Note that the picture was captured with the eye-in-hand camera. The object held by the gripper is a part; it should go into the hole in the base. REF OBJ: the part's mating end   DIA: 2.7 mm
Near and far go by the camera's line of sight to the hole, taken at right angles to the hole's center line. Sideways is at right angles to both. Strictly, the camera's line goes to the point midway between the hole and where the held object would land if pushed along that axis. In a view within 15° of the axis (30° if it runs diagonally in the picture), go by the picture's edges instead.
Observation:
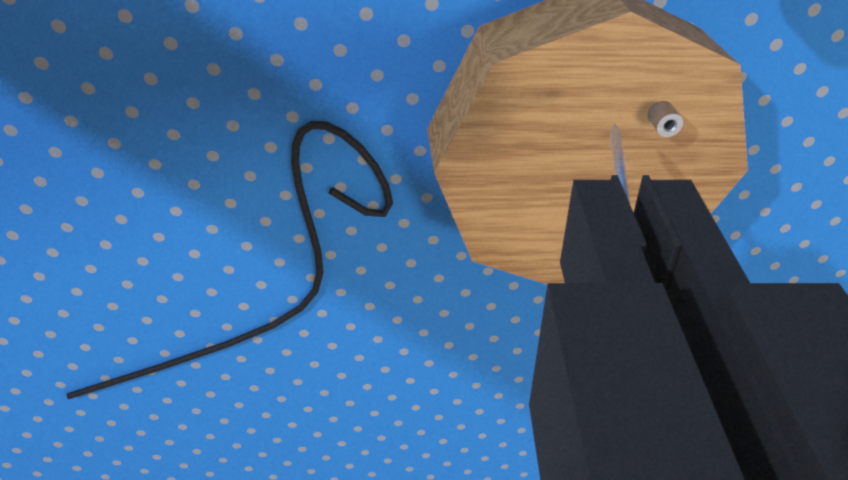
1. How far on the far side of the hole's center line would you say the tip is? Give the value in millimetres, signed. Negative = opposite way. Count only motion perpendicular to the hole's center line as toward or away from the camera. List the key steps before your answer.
Tip at (614, 124), hole at (670, 125)
Gap along the axis ≈ 10.3 mm
Pushed straight in, it lands at (602, 105)
Its miss has a component of 54.3 px nearer to the camera
Scale that way ≈ 3.01 px/mm
Offset = 54.3 / 3.01 = 18.0 mm
Final answer: -18.0
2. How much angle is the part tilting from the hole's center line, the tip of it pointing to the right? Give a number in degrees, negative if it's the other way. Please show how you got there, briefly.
Tip at (614, 124)
20 mm back along its center line: (620, 172)
If it were straight, that would be at (639, 165)
The difference has a component of 20.3 px to the left
At about 4.47 px/mm, that's 20.3 / 4.47 = 4.5 mm
Its back end leans asin(4.5 / 20) = 13° that way, so its tip points to the right
Final answer: 13
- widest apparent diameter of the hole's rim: 12 px
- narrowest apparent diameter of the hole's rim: 9 px
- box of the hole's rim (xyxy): [664, 120, 675, 130]
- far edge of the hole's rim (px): (672, 129)
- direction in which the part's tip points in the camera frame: [0.13, -0.70, 0.71]
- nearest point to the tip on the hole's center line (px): (684, 144)
